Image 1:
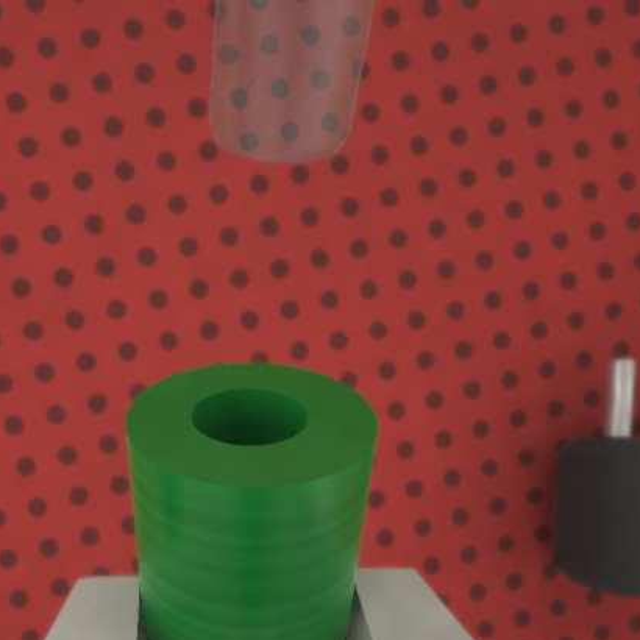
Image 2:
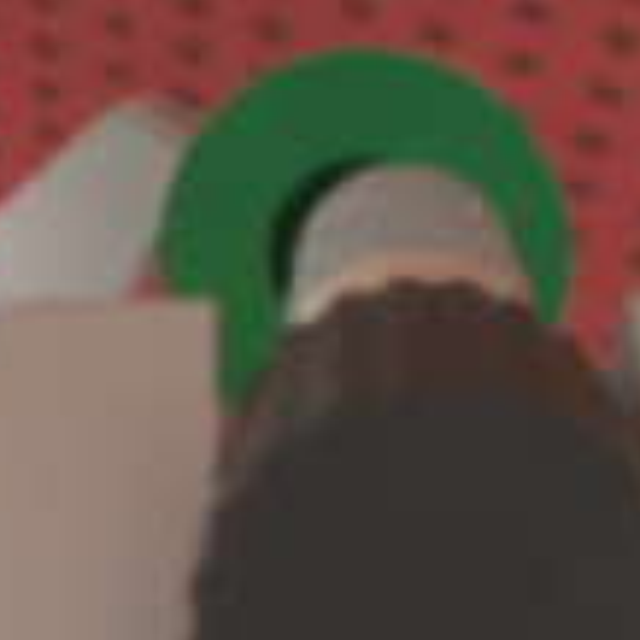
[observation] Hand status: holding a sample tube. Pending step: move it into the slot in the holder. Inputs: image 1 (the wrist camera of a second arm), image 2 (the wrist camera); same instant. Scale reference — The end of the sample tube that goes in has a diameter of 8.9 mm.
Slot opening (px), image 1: (249, 415)
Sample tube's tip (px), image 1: (277, 141)
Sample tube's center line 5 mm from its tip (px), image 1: (288, 52)
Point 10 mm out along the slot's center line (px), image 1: (252, 297)
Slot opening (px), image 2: (364, 252)
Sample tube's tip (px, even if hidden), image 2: (404, 269)
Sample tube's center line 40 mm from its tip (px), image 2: (430, 530)
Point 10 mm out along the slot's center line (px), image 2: (372, 248)
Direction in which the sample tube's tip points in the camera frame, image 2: [0.07, -0.03, 1.00]
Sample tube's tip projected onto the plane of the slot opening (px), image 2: (382, 274)
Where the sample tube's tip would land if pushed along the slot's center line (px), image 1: (265, 417)
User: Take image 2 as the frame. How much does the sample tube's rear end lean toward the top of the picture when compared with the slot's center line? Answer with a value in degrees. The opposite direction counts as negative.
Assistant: -10
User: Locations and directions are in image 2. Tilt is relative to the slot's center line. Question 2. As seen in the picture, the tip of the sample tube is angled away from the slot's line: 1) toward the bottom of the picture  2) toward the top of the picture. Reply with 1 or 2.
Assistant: 2
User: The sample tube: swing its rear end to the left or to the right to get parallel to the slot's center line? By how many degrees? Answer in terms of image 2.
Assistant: Right, 2 deg
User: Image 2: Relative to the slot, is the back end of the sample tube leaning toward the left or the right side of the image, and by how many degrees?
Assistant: Toward the left side, 2 degrees
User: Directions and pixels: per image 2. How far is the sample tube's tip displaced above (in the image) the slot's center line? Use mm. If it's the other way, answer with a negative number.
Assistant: -1
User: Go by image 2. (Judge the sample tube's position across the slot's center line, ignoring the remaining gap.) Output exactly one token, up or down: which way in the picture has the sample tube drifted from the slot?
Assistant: down
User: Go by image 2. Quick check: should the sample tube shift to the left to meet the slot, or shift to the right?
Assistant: It should shift to the left.
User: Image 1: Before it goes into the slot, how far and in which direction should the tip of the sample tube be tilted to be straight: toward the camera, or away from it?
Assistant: 9° toward the camera
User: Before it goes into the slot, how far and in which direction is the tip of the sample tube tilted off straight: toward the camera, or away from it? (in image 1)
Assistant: 9° away from the camera
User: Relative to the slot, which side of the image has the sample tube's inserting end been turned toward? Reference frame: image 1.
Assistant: Left
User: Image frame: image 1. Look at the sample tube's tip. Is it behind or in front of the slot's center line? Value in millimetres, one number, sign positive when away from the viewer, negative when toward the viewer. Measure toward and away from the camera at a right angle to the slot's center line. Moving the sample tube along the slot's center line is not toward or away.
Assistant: 0
